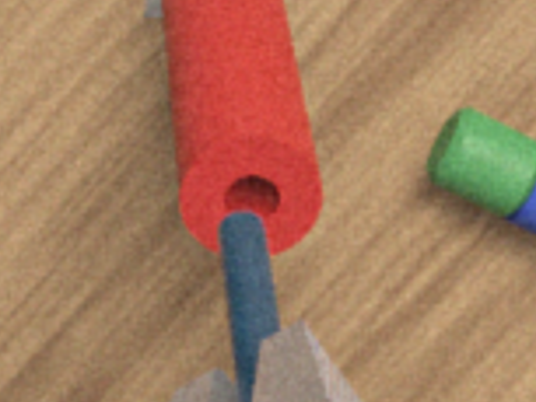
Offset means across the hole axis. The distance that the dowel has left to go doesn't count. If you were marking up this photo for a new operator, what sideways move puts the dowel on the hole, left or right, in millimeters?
Right, 1 mm

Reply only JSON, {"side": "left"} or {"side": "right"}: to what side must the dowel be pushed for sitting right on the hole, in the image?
{"side": "right"}

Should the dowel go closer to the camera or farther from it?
Farther

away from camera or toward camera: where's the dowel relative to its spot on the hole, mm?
toward camera, 3 mm
